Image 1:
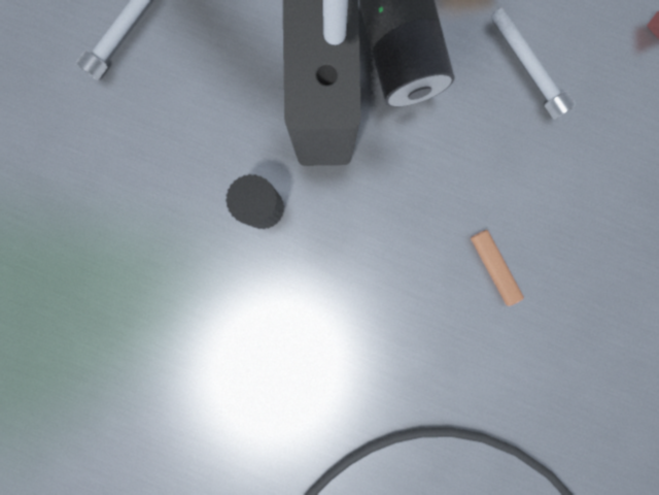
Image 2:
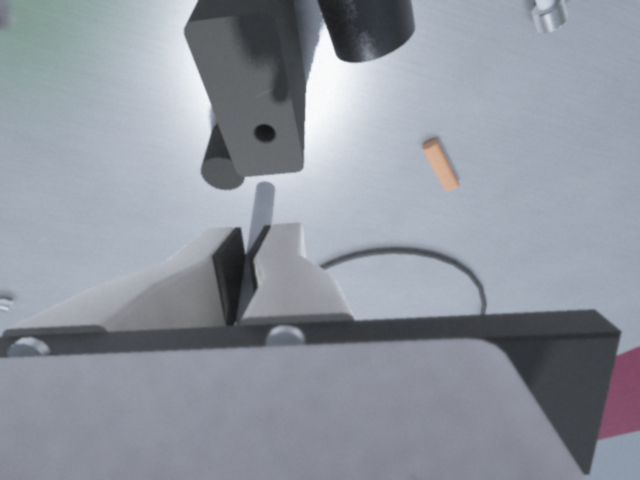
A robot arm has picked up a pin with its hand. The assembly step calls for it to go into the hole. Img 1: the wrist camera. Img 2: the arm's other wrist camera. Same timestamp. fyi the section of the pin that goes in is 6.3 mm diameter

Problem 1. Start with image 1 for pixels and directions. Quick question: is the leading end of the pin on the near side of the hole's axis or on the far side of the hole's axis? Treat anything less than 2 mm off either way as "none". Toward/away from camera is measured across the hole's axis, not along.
none

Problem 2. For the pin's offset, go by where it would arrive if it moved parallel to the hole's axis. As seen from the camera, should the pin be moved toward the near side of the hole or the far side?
far
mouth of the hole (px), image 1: (326, 74)
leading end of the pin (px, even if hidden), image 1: (334, 35)
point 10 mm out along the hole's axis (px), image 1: (326, 60)
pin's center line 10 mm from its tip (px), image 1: (335, 14)
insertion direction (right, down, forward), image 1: [0.00, 0.02, 1.00]
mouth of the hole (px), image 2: (264, 133)
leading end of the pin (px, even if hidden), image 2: (265, 186)
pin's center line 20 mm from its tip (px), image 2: (260, 234)
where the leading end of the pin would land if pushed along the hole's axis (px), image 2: (272, 135)
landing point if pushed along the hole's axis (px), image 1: (333, 77)

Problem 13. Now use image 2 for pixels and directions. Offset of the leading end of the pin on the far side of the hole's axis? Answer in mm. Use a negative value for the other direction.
0.2
